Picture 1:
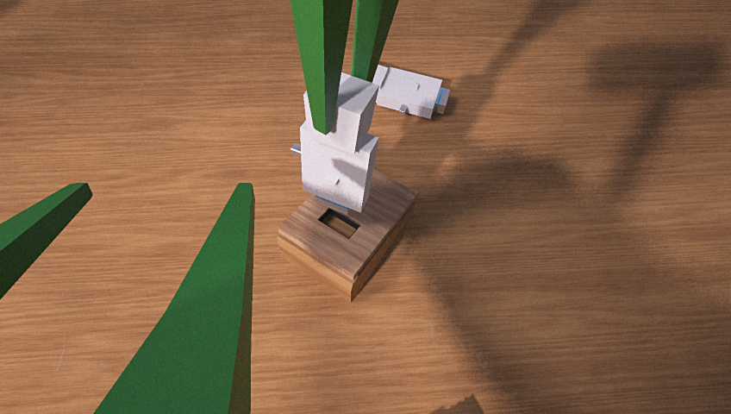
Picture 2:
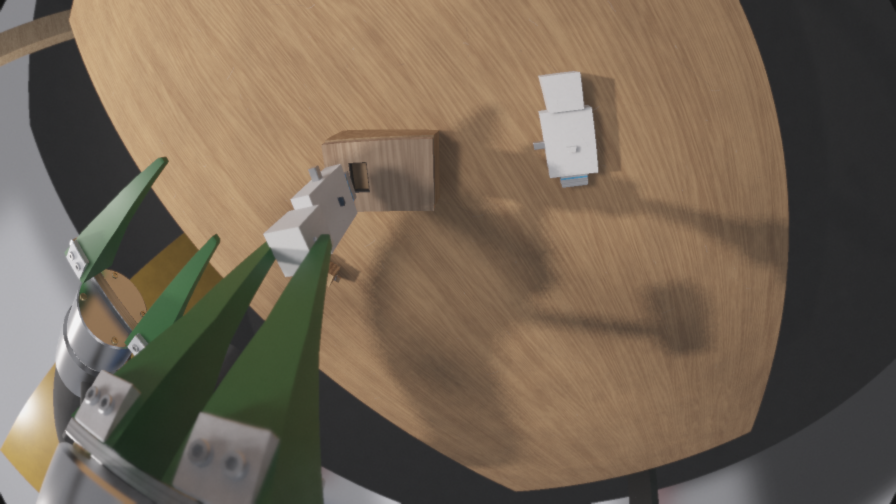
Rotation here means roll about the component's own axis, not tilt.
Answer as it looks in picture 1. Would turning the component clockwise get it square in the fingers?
Yes
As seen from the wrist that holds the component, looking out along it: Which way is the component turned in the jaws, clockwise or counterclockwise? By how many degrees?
Counterclockwise, 11°
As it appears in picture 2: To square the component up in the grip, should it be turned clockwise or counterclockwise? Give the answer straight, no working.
Clockwise
